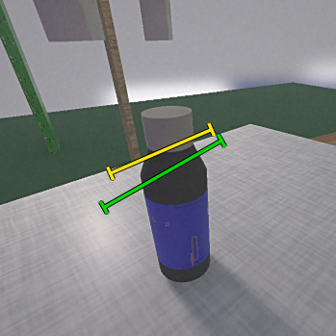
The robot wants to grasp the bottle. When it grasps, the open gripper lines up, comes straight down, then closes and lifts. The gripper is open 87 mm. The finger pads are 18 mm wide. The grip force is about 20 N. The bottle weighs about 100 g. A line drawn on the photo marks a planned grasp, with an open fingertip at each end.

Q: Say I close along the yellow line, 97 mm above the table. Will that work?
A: Yes
